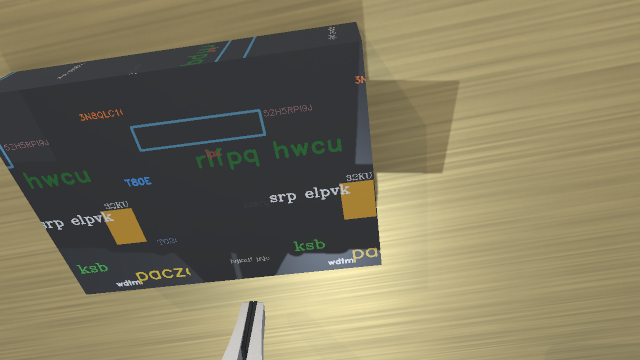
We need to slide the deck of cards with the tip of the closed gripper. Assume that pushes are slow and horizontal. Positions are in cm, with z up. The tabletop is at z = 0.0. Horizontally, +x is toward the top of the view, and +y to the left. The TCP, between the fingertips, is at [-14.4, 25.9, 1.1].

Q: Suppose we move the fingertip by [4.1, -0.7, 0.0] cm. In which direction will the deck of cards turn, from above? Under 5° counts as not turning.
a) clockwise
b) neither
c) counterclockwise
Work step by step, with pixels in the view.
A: The push goes from [254, 307] to [267, 205].
In the view, it goes mostly up.
The center of mass is at [206, 173]. Projected to the push's height, it's at [204, 177].
The push's line passes right of the center of mass.
Pushing up, right of the center of mass, turns it counterclockwise.
Answer: c

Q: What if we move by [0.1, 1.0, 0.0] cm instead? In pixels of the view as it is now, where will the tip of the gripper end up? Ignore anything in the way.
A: [221, 305]
